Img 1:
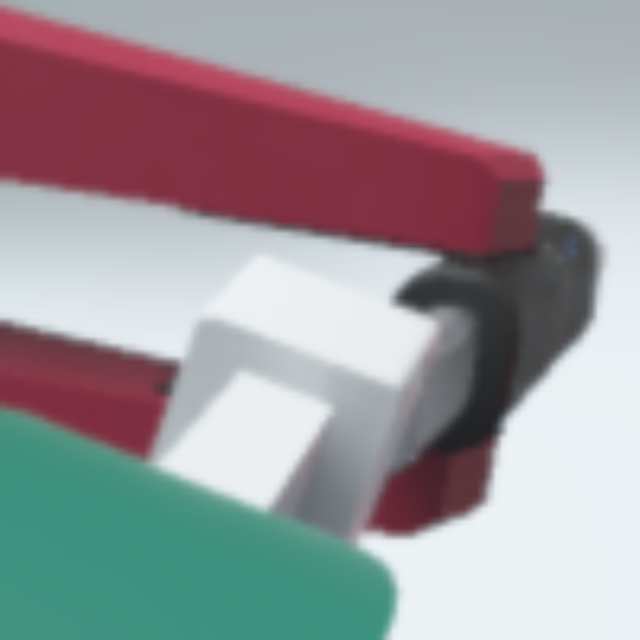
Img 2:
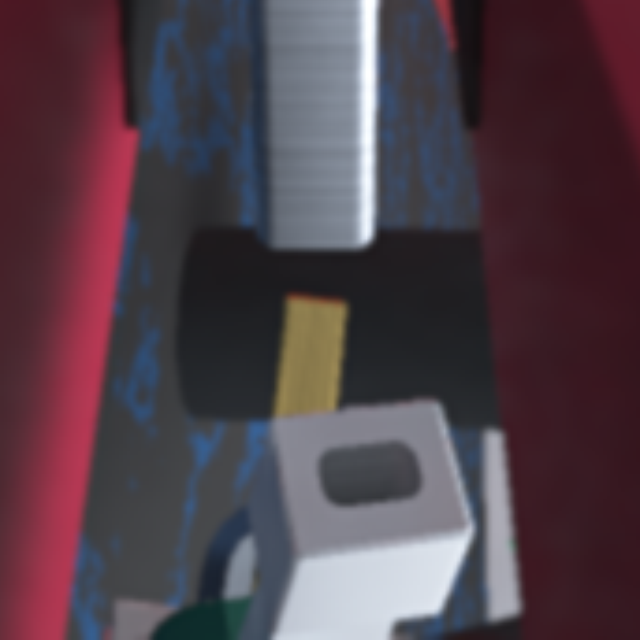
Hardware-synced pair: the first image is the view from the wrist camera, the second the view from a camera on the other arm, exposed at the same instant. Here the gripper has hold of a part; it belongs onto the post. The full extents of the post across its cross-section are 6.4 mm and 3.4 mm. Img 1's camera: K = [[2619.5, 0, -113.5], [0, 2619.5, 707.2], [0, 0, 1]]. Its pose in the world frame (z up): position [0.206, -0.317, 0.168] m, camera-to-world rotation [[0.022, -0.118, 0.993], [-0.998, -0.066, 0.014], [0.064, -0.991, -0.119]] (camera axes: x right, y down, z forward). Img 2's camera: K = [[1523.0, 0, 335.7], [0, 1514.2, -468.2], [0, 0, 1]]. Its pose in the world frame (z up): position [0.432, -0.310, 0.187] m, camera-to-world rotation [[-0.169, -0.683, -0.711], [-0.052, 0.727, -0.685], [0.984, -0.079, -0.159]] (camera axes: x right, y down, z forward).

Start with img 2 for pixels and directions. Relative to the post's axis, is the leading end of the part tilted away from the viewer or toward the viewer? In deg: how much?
0°

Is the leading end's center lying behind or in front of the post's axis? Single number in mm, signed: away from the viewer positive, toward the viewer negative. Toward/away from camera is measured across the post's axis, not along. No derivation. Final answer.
-0.1

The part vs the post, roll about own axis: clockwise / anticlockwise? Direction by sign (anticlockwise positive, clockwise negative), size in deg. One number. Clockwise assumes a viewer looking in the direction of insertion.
-12

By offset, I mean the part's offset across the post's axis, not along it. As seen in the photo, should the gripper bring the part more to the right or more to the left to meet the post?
It should bring it more to the left.

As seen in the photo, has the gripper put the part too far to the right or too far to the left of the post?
It has put it too far to the right.

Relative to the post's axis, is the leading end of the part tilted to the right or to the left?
Right

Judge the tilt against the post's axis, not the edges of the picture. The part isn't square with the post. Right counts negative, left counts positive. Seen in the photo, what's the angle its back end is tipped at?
11°

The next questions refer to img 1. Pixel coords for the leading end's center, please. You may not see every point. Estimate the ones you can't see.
(305,407)

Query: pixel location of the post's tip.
(385,410)

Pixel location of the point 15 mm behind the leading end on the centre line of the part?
(220,527)

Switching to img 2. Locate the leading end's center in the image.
(370,473)

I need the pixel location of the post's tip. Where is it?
(315,220)

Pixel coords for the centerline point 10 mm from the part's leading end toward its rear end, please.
(340,558)

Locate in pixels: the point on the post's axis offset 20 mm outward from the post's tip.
(317,430)

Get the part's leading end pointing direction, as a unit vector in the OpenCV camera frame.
[0.19, -0.86, -0.47]

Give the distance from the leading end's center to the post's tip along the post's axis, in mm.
24.4

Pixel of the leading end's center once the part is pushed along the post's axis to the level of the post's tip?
(374,222)

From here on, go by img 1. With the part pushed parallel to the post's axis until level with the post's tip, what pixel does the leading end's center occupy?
(393,346)
